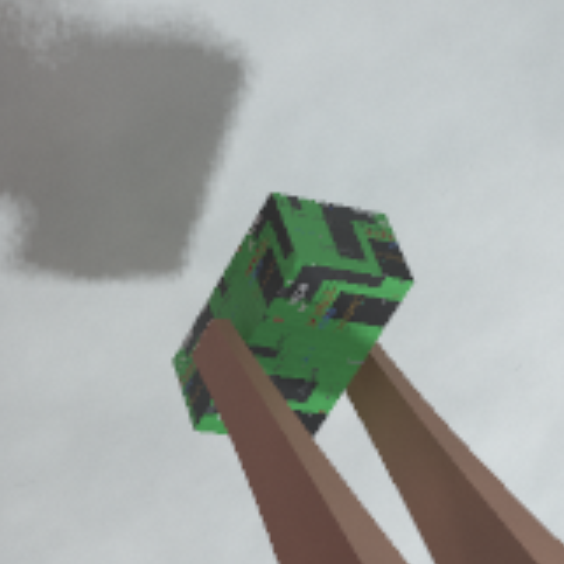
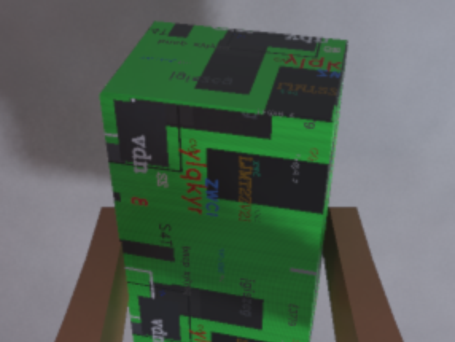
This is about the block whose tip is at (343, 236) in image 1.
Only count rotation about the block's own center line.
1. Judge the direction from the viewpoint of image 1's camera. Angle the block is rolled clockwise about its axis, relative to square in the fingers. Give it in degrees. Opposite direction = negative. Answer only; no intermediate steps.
12.9
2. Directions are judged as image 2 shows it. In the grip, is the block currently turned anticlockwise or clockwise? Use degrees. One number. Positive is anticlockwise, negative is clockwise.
-12.9
